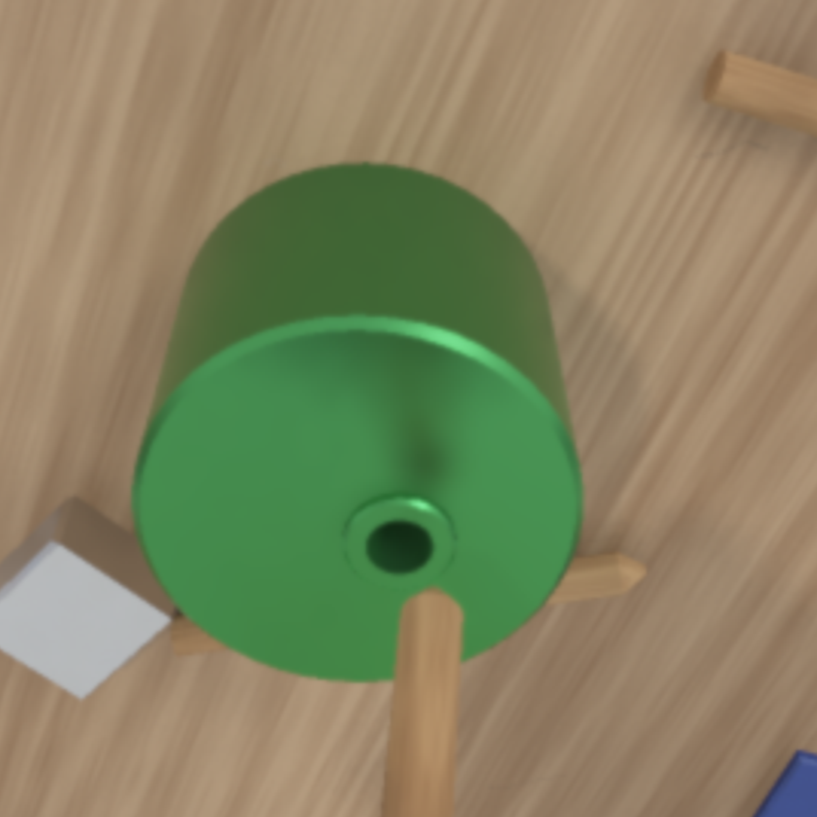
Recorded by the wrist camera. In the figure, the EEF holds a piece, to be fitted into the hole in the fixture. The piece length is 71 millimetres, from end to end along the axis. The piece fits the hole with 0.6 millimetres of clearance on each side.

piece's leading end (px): (433, 591)
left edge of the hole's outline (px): (365, 548)
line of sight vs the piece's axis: 42 deg
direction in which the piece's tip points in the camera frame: [0.05, -0.56, 0.83]
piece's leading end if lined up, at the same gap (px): (399, 595)
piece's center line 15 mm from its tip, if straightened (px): (436, 691)
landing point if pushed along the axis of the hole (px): (431, 543)

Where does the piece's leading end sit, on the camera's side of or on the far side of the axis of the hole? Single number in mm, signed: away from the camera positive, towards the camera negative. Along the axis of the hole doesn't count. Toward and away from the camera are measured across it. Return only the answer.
-0.4

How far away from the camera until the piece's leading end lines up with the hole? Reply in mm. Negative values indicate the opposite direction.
0.4

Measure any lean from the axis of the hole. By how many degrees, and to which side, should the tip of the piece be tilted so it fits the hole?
4° to the left
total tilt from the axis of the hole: 5 deg
